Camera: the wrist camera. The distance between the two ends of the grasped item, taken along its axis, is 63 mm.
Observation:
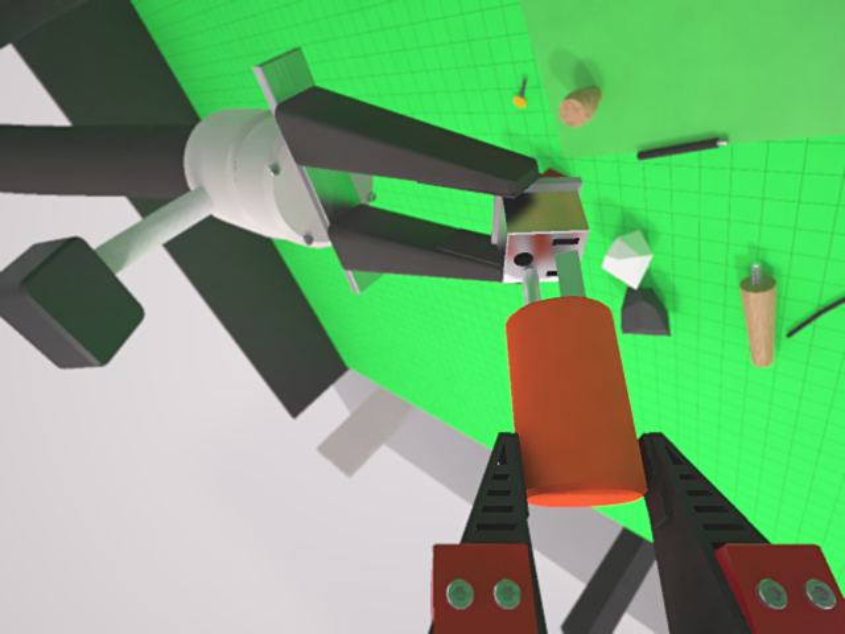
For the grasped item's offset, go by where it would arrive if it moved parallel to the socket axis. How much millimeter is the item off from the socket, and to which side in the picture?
1.1 mm to the right

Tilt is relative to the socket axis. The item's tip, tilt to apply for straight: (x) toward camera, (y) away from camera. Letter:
y

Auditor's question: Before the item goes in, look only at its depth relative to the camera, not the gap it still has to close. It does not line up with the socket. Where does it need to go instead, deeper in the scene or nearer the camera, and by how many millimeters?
Nearer the camera, 2.5 mm

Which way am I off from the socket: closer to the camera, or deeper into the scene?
Deeper into the scene.

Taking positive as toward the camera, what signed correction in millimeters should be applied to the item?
+2.5 mm

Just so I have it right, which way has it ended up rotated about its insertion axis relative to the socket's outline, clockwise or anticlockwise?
Anticlockwise

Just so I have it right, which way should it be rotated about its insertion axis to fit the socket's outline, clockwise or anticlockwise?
Clockwise

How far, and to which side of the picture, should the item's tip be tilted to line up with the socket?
4° to the left
